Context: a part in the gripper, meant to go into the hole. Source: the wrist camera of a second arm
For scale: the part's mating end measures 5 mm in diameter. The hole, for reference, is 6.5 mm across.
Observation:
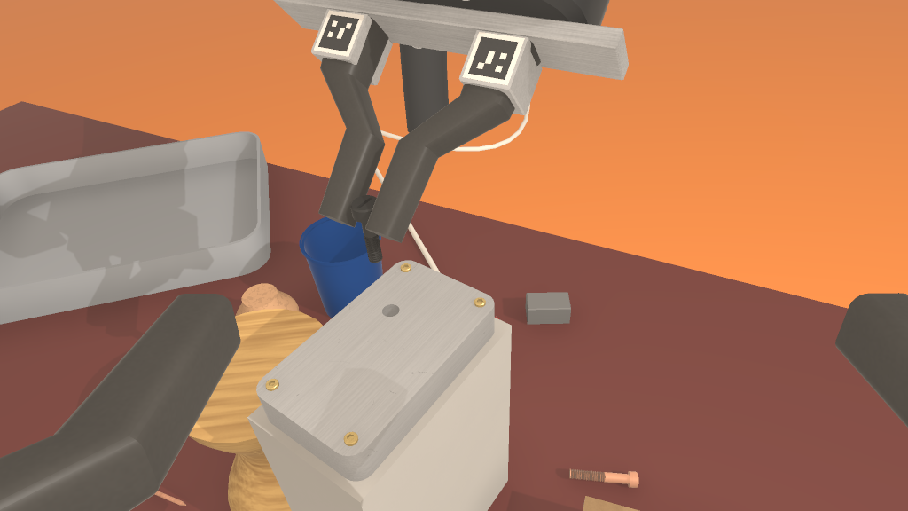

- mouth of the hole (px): [390, 310]
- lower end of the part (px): [375, 258]
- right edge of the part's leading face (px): [382, 257]
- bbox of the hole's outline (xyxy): [382, 304, 399, 316]
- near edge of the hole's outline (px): [391, 316]
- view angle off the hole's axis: 45°
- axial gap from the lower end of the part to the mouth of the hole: 22.7 mm
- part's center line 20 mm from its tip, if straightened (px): [367, 212]
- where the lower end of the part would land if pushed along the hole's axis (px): [383, 305]
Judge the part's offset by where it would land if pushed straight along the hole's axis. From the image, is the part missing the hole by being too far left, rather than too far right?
Yes
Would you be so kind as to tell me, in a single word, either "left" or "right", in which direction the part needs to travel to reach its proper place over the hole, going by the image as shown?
right
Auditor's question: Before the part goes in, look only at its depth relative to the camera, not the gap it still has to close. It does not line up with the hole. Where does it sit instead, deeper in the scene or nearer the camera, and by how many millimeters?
Deeper in the scene, 3.4 mm
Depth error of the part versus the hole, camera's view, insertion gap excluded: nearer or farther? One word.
farther
